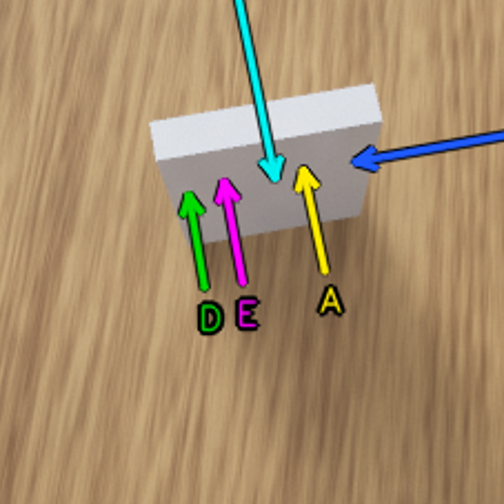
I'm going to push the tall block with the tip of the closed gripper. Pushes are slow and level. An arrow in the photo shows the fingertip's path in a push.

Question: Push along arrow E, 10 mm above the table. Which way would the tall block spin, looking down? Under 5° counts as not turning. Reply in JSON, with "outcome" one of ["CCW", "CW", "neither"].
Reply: {"outcome": "CW"}
